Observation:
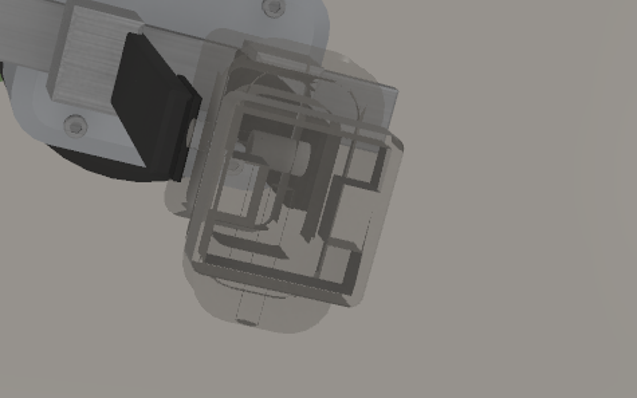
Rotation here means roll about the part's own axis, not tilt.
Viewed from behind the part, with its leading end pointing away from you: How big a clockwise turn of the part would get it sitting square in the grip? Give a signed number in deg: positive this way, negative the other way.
0
